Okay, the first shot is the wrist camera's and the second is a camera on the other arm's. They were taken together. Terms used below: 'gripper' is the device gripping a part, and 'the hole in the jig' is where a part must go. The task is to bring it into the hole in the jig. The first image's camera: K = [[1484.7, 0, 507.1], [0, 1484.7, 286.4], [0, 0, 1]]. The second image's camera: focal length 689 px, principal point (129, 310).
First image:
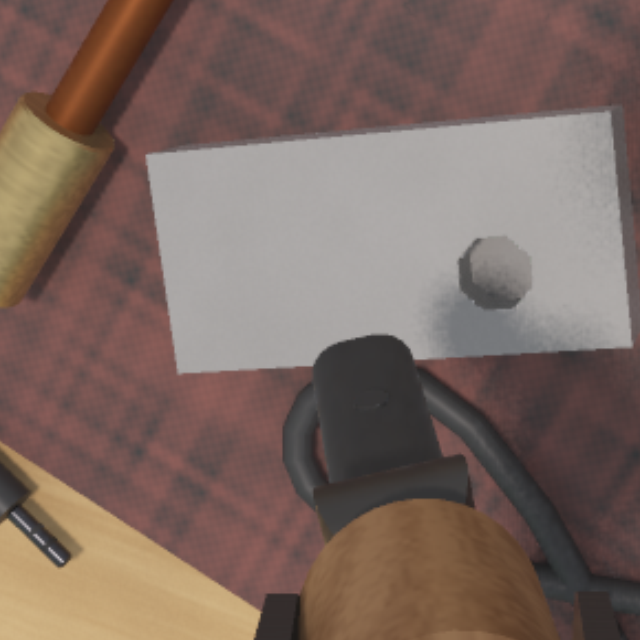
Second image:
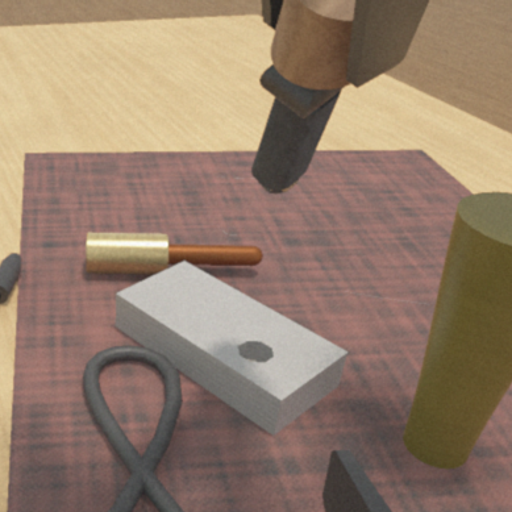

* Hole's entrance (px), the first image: (494, 273)
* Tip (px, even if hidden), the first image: (361, 363)
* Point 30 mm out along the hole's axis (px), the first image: (450, 312)
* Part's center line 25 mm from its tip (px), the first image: (387, 475)
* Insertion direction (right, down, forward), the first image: [0.20, -0.19, 0.96]
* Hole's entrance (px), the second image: (255, 351)
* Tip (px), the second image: (272, 186)
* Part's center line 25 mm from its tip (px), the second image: (295, 127)
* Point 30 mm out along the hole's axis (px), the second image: (269, 275)
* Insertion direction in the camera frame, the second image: [-0.04, 0.82, 0.58]
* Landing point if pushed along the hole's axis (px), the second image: (245, 344)
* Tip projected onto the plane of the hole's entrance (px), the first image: (468, 275)
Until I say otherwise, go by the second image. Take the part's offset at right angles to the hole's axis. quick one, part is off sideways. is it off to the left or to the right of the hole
to the left
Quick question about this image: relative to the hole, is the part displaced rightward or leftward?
It's displaced leftward.
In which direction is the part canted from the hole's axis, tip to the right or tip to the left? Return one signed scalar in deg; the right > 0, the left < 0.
-8
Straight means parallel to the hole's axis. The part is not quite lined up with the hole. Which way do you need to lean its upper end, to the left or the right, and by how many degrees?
To the left, 8°
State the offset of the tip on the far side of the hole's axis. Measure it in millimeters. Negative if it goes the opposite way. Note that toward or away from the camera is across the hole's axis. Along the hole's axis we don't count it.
+2.4
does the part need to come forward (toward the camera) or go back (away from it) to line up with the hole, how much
forward, 2.4 mm
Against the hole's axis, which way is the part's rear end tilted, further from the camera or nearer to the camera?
Nearer
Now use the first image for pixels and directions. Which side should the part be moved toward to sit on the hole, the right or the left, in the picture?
right
